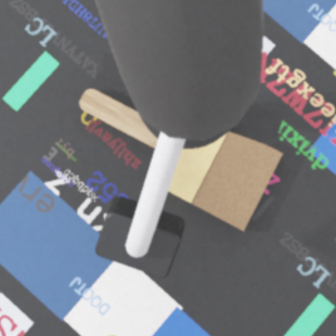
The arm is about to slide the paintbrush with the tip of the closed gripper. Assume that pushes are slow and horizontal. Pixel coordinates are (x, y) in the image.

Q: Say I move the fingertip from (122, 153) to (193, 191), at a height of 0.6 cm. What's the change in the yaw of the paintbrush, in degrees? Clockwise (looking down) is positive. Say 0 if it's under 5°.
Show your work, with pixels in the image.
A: In the image, it goes mostly right.
The center of mass is at (193, 155).
The push's line passes below the center of mass.
Pushing right, below the center of mass, turns it counterclockwise.
Answer: -19
